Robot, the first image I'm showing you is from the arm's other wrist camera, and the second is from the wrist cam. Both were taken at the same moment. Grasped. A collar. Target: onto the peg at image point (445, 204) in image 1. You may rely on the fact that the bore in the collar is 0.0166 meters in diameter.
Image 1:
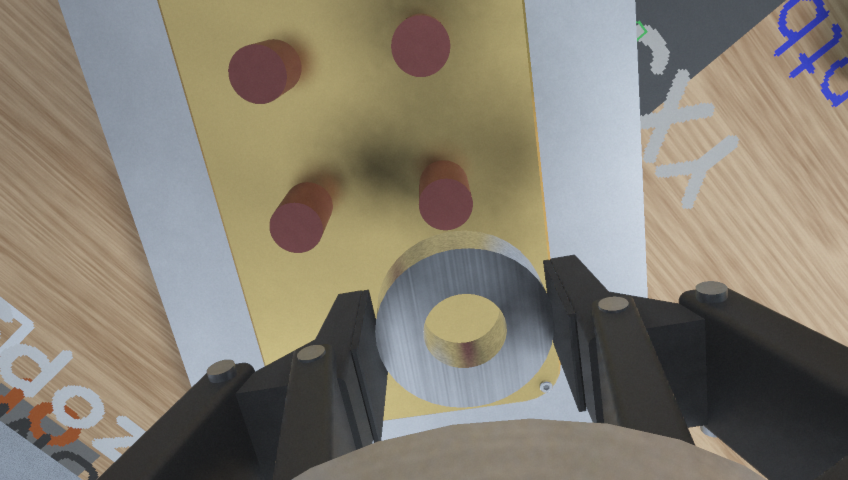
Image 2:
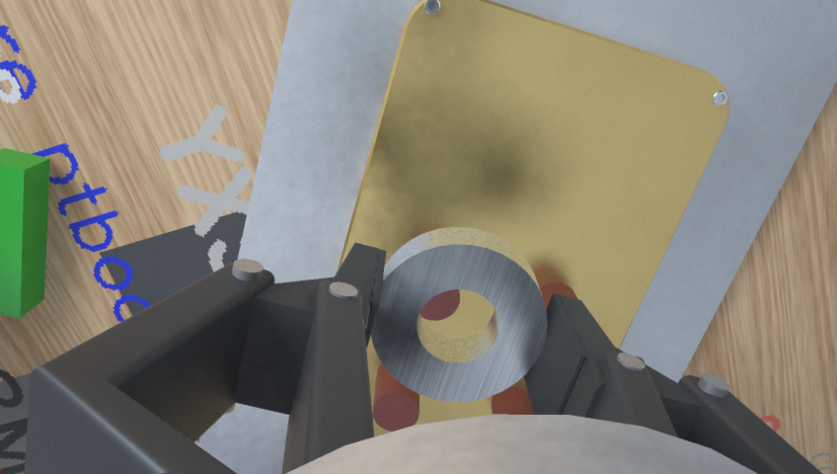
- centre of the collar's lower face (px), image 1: (460, 308)
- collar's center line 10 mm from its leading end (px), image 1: (465, 331)
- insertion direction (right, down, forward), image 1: [0.00, -0.36, 0.93]
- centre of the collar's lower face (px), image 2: (456, 304)
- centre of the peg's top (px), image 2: (434, 298)
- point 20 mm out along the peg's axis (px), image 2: (437, 336)
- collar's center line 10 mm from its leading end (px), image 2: (458, 326)
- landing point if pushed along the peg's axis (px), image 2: (450, 252)
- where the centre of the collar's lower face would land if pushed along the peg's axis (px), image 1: (454, 255)

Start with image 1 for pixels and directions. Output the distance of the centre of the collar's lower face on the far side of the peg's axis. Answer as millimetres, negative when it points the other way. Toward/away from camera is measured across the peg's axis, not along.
13.9

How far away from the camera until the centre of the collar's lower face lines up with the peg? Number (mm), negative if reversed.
-13.9

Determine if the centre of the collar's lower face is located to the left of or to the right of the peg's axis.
right

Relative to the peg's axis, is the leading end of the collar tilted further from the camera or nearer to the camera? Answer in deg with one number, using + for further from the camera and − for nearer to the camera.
0

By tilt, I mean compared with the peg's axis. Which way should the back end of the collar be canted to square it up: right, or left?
It should be canted left.

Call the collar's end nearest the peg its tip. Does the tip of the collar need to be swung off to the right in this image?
Yes.
